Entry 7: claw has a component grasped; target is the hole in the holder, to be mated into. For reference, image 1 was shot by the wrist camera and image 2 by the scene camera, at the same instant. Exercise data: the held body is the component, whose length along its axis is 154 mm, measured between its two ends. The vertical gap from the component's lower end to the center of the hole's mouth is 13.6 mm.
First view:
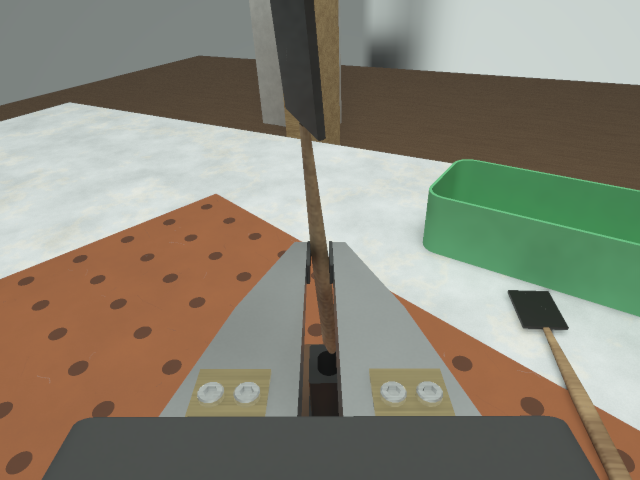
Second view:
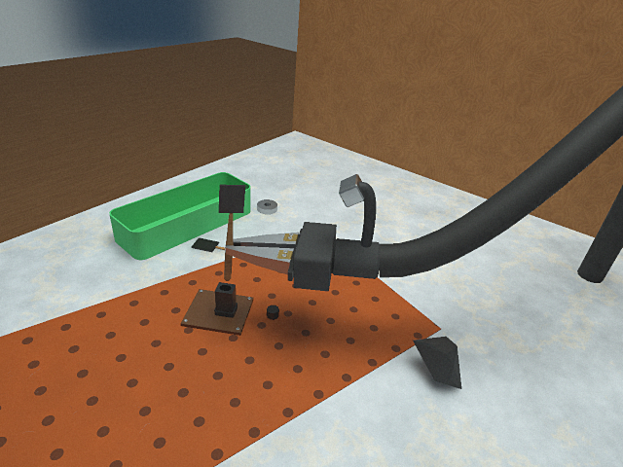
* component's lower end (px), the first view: (330, 348)
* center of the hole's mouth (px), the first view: (328, 362)
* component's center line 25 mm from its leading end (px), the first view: (326, 313)
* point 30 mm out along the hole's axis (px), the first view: (327, 319)
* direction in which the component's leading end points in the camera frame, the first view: [0.09, 0.78, 0.62]
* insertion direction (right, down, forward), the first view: [0.04, 0.83, 0.55]
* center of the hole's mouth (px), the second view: (225, 287)
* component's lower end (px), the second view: (227, 280)
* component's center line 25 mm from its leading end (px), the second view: (228, 266)
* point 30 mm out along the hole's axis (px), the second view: (224, 271)
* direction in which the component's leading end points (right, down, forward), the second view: [-0.16, 0.78, 0.60]
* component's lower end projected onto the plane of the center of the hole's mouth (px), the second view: (227, 287)
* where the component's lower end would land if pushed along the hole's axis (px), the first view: (331, 367)

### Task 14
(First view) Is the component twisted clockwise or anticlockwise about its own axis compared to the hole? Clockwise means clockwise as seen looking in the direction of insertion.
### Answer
anticlockwise

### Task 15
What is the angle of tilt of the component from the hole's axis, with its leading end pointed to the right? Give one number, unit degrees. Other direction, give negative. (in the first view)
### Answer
3

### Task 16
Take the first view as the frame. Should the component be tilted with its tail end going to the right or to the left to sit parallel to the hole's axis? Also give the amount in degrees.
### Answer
3° right

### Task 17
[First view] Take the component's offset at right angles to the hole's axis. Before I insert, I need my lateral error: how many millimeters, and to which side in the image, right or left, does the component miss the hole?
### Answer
1.2 mm, right

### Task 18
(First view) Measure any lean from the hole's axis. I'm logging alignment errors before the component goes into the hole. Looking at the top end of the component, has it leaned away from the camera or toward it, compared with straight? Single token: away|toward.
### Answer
toward

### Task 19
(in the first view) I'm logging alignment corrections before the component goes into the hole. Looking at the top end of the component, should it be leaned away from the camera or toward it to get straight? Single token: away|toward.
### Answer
away

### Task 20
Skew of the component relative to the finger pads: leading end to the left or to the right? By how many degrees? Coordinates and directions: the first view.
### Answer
5° right

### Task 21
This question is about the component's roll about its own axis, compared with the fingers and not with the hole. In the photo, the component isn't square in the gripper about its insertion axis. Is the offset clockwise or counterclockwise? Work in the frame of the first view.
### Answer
Counterclockwise

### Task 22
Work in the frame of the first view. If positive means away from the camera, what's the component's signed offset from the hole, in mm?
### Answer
-2.8 mm

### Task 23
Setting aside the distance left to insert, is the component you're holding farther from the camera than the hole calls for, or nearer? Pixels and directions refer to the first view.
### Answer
Nearer
